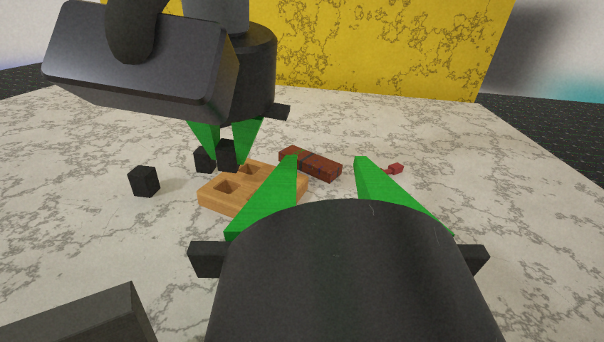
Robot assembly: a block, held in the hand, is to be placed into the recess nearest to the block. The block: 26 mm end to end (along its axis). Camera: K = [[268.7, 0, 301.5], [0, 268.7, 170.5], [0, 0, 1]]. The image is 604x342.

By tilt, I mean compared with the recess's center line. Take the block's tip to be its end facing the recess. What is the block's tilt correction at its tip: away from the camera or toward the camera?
The tip needs 10.5° toward the camera.
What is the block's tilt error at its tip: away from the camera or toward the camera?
The tip is off by 10.5° away from the camera.
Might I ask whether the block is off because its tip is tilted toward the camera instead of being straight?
No
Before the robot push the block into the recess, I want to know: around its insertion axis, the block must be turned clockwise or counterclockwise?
Clockwise
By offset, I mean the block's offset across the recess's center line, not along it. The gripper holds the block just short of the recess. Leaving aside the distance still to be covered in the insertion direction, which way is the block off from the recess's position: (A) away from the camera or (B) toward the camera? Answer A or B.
A
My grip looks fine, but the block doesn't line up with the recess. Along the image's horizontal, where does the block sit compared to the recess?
To the right of it.
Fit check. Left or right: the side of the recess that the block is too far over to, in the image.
Right
